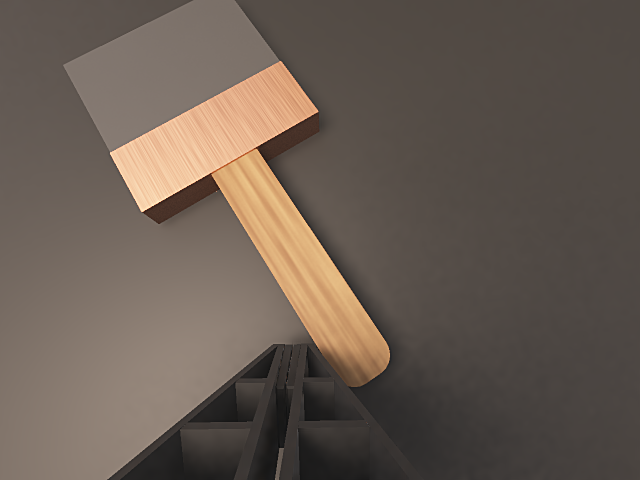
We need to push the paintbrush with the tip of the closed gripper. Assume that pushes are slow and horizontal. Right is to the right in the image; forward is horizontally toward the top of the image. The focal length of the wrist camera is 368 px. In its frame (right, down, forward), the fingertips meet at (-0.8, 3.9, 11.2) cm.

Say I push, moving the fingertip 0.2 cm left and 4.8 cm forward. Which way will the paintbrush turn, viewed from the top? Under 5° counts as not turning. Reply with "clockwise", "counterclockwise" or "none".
counterclockwise

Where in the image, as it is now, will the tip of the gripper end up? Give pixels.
(289, 219)

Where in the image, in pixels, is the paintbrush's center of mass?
(222, 144)
